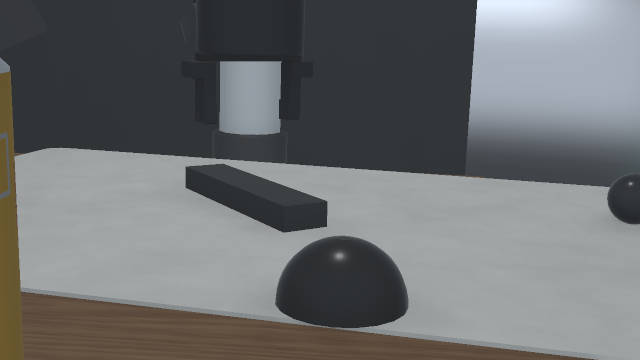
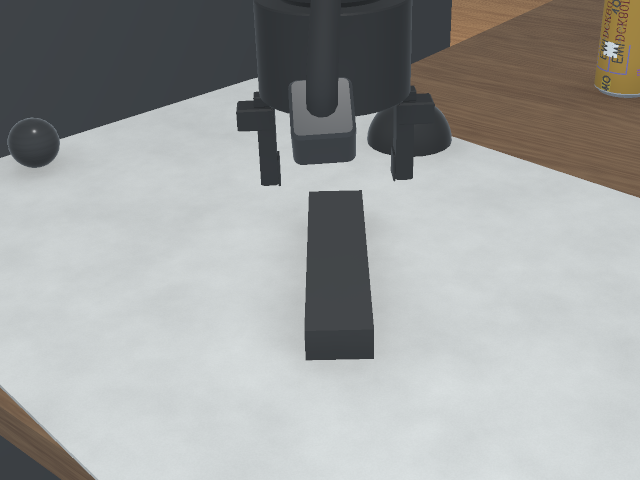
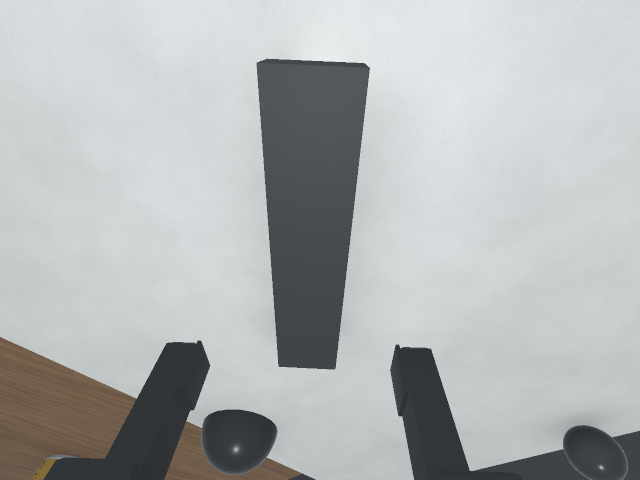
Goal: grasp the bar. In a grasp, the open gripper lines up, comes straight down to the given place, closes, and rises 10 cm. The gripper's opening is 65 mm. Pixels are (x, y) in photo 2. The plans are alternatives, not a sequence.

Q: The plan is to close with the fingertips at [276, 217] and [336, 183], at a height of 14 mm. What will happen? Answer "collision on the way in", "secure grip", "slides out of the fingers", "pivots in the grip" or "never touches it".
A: slides out of the fingers

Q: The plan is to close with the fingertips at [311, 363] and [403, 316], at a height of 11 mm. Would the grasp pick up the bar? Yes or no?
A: No

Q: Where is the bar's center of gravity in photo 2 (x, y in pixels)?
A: [337, 264]

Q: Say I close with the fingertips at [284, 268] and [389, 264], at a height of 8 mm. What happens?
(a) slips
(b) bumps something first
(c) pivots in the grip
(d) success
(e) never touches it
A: d

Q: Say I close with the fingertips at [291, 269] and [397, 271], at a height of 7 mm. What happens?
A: It's held firmly, and lifts cleanly.

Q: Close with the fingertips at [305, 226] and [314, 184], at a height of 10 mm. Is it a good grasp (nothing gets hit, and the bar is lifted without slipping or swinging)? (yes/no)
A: no

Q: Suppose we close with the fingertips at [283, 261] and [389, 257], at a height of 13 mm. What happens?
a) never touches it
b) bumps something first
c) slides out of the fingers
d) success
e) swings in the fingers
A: d

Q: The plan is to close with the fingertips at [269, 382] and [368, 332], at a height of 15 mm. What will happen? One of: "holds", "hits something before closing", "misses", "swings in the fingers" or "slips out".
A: hits something before closing

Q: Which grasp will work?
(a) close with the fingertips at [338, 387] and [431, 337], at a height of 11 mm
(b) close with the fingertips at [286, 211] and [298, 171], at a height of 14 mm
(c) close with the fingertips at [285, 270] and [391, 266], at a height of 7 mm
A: (c)

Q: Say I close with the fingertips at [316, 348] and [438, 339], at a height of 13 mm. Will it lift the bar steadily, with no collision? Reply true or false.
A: false
